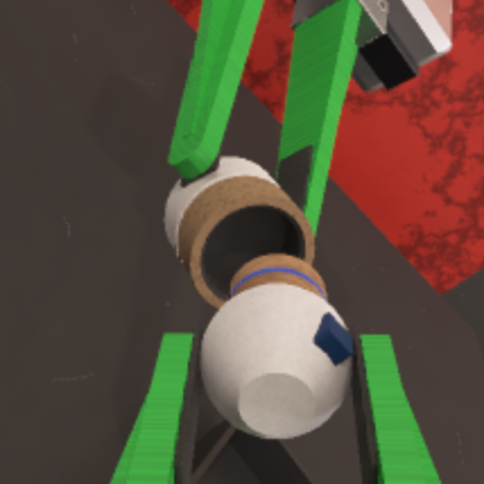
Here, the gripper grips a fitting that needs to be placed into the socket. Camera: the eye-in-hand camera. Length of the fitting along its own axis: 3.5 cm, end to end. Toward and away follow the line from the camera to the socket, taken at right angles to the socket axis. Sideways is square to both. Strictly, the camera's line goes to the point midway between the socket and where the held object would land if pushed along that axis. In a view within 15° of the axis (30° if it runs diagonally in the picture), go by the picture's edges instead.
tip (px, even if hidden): (277, 296)
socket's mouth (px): (253, 256)
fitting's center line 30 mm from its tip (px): (276, 386)
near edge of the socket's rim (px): (227, 220)
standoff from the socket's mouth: 21.6 mm
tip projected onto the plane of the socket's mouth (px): (242, 248)
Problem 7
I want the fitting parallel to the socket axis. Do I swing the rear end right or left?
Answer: right
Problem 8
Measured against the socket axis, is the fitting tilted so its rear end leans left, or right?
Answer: left
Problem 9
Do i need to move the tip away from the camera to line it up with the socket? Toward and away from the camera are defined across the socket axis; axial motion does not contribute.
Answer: yes
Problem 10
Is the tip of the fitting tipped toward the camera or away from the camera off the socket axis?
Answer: away
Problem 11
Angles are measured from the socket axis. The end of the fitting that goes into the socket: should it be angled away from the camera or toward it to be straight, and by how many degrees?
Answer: Toward the camera, 11°
